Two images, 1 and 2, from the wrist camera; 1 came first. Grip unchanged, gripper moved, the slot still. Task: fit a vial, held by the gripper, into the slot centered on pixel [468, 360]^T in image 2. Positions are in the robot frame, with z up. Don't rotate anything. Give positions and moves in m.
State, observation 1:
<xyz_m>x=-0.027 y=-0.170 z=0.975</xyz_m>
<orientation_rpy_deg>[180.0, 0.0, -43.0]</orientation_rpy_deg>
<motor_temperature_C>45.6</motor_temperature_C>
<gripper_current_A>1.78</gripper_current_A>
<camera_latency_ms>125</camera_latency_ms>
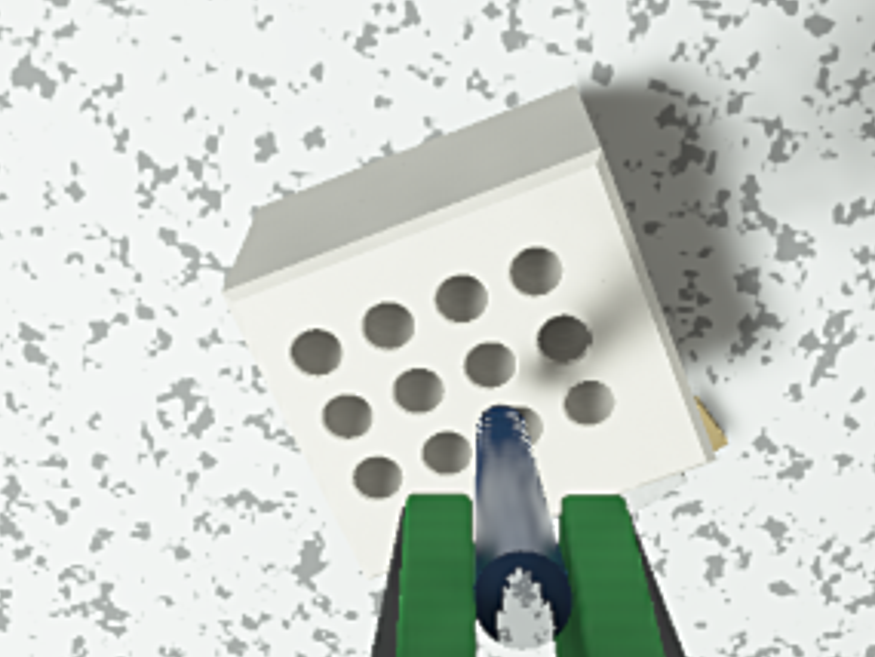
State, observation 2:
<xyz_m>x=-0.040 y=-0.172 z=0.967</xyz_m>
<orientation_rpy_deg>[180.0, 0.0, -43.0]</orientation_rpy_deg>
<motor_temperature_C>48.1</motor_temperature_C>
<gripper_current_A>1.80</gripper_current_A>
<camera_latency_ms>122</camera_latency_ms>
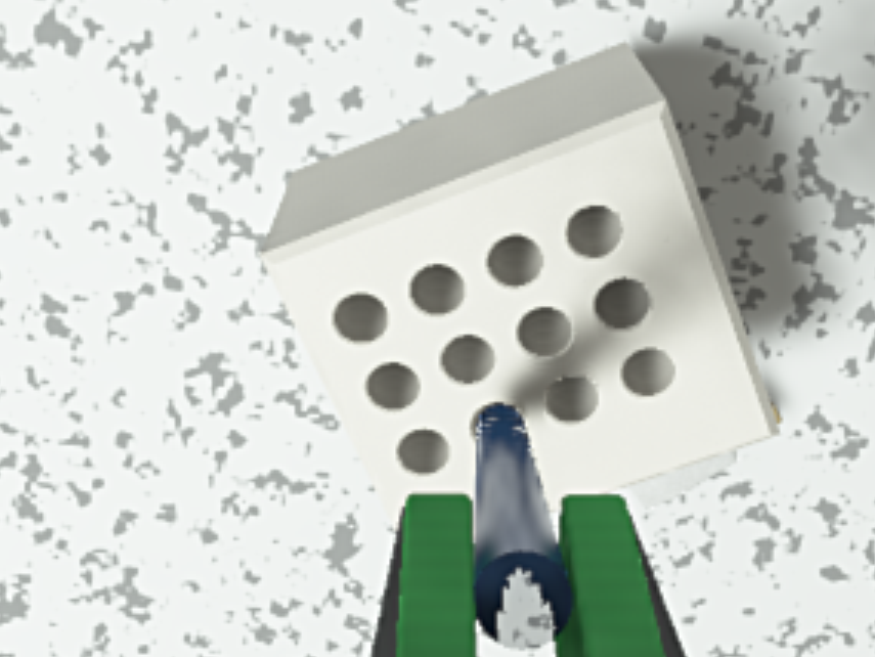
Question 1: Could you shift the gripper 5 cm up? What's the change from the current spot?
x=0.000 y=0.000 z=0.050
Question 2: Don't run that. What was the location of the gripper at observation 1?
x=-0.027 y=-0.170 z=0.975
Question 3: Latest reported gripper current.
1.80 A
